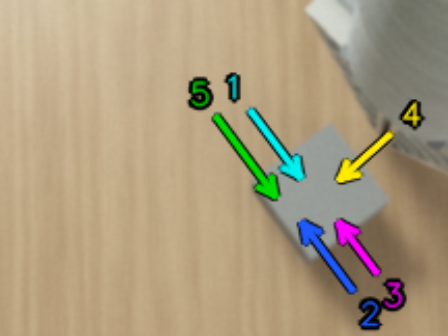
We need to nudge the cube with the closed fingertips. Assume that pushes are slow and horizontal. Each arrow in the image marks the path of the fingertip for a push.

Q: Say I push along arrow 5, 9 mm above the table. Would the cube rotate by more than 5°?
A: Yes
